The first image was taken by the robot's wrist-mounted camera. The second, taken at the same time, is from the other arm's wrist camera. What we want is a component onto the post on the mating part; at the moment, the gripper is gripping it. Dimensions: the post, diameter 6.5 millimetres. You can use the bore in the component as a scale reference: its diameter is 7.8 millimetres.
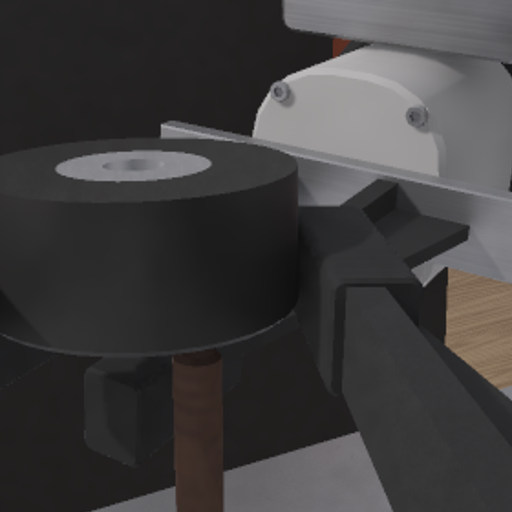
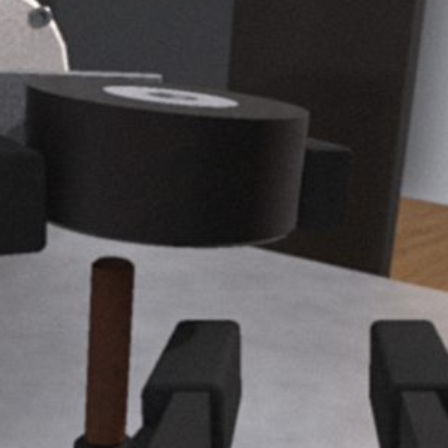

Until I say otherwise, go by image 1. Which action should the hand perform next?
Move the component 7.5 mm to the right. Then push it straight on.
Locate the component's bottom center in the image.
(138, 299)
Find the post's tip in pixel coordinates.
(196, 350)
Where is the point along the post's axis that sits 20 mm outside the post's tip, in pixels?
(193, 203)
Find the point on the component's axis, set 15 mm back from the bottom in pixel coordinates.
(134, 187)
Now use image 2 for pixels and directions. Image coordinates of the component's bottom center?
(162, 213)
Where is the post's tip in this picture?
(113, 260)
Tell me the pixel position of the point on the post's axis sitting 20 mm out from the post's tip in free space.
(120, 127)
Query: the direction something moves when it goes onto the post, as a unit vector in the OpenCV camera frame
[-0.10, 0.96, 0.26]
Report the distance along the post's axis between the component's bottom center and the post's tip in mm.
7.1 mm
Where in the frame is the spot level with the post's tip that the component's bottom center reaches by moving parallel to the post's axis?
(159, 258)
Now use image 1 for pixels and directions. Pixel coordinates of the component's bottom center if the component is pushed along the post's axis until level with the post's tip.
(140, 351)
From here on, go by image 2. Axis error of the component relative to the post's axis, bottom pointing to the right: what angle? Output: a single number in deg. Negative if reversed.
-0.9
